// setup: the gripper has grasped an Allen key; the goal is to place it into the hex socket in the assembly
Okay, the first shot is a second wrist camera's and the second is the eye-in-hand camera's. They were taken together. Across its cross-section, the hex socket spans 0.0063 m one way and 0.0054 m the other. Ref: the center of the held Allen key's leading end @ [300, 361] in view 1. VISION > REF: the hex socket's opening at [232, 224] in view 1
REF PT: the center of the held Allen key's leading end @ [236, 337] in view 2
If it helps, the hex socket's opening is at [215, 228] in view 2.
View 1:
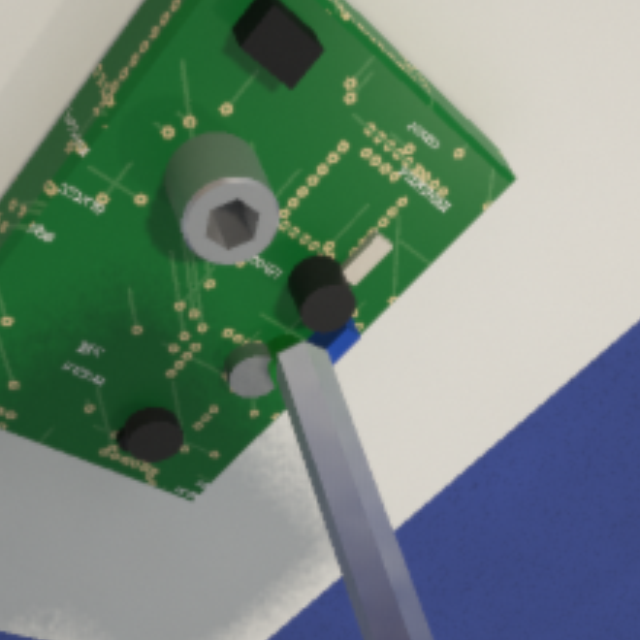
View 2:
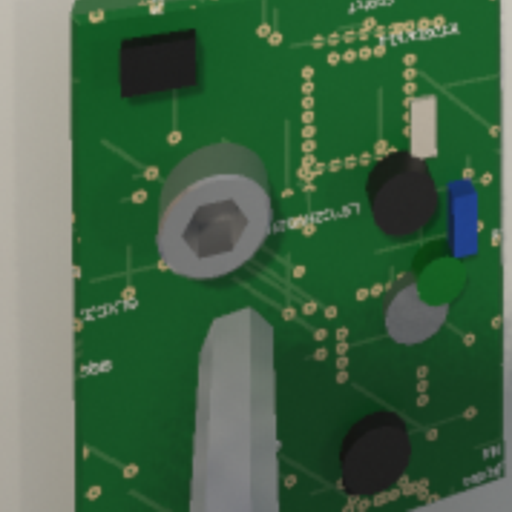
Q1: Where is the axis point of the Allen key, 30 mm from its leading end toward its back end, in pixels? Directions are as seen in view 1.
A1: [385, 604]
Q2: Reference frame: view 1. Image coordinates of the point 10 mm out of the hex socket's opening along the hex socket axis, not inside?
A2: [258, 288]
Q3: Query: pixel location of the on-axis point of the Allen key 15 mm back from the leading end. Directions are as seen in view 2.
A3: [234, 465]
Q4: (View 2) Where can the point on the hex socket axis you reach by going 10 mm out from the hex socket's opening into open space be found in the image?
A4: [216, 281]
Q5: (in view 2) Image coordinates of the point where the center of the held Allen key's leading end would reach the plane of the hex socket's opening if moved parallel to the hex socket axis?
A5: [230, 221]
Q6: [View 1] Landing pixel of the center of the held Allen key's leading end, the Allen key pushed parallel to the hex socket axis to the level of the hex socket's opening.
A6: [245, 228]
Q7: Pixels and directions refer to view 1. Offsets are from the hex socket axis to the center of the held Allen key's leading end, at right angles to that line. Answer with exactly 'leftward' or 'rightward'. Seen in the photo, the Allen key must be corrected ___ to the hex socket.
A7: leftward
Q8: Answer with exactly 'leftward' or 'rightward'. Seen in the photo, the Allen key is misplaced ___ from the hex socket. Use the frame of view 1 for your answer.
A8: rightward
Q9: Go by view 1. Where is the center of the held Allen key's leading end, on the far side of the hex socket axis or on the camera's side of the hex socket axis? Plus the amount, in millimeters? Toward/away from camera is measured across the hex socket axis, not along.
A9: Far side, 1.0 mm
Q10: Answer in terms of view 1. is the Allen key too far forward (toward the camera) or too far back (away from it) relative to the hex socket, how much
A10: too far back, 1.0 mm
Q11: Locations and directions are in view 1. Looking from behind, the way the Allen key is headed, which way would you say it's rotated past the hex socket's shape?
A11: Counterclockwise.
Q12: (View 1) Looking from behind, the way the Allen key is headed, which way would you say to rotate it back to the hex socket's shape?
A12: Clockwise.
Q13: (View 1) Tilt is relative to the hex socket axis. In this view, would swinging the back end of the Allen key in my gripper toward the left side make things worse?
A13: Yes
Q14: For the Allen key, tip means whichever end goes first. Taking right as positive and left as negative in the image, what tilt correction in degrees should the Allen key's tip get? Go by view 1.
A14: -2.6°
